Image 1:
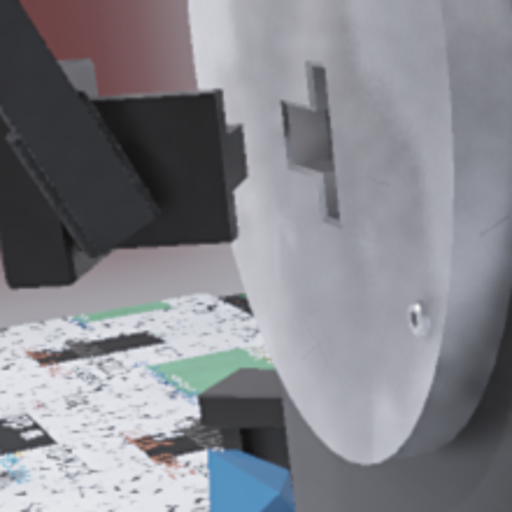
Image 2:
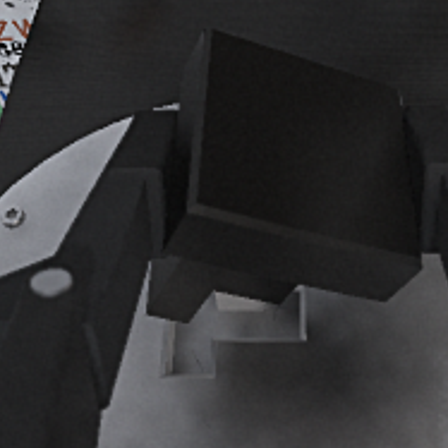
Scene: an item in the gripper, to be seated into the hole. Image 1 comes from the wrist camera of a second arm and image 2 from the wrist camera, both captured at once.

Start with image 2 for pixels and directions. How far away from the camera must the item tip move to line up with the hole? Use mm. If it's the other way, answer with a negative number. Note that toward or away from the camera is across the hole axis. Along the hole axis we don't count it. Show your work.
Image 2: tip at (217, 268), hole at (234, 313)
Image 1: tip at (235, 159), hole at (307, 140)
Let g be the gap along the axis, d the offset away from image 2's camera, and s the offset to the right in image 2
s ≈ -2.0 mm
In image 2 it looks 9.0 mm out along the axis: 0.48 g + 0.87 d + 0.01 s = 9.0
In image 1 it looks 14.1 mm out along the axis: 0.95 g - 0.02 d + 0.31 s = 14.1
Solving: g = 15.5 mm, d = 1.8 mm
Answer: -1.8
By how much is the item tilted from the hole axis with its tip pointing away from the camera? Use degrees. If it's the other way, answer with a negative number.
+6
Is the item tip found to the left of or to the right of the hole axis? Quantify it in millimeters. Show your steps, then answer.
Tip at (217, 268), hole at (234, 313)
Gap along the axis ≈ 15.4 mm
Pushed straight in, it lands at (223, 307)
Its miss has a component of 9.4 px to the left
Scale that way ≈ 4.77 px/mm
Offset = 9.4 / 4.77 = 2.0 mm
Answer: 2.0 mm left
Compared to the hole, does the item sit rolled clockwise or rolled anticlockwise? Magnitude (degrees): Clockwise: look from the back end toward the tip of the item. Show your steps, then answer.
Across its tip, its midline runs from (152, 253) to (279, 282)
Matched to the hole, that would run from (152, 253) to (279, 282)
So it's rolled about 0°
Answer: 0°
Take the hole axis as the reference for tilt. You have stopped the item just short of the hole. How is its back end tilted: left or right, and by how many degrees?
Right, 25°
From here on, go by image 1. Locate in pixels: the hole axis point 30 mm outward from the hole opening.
(156, 160)
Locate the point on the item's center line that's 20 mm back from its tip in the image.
(131, 165)
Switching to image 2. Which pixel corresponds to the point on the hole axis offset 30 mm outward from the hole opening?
(222, 232)
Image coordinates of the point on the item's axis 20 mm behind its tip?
(256, 215)
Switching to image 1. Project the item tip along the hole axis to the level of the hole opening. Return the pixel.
(311, 149)
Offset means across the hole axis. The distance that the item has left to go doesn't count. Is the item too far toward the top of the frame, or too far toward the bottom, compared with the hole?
Too far toward the bottom
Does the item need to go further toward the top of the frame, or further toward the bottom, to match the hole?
Further toward the top
